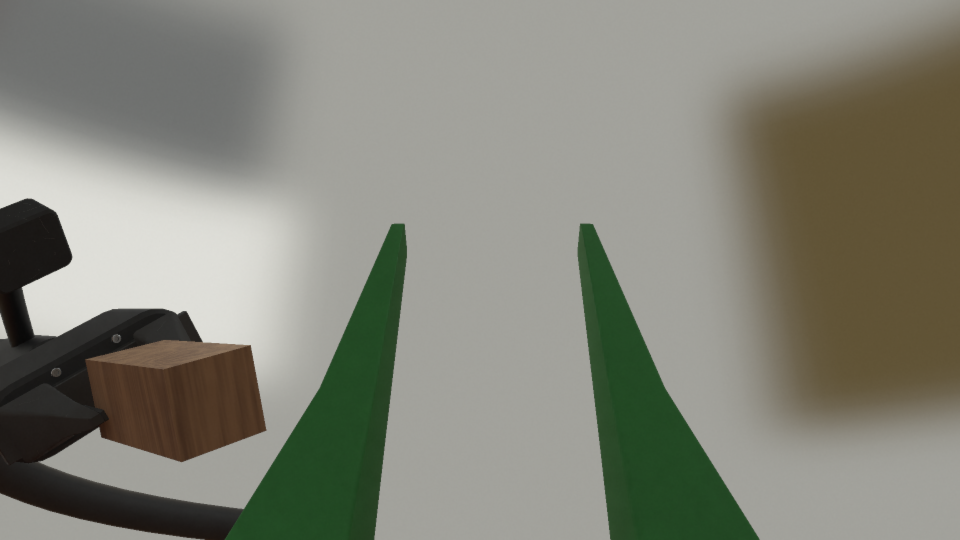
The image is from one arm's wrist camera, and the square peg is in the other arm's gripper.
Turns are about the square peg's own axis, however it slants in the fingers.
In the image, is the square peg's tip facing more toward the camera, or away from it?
toward

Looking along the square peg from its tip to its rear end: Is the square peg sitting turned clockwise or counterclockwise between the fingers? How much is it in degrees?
17° clockwise

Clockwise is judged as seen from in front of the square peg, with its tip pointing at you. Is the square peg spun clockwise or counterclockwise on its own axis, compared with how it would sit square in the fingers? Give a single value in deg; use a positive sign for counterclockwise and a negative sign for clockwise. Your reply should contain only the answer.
-17
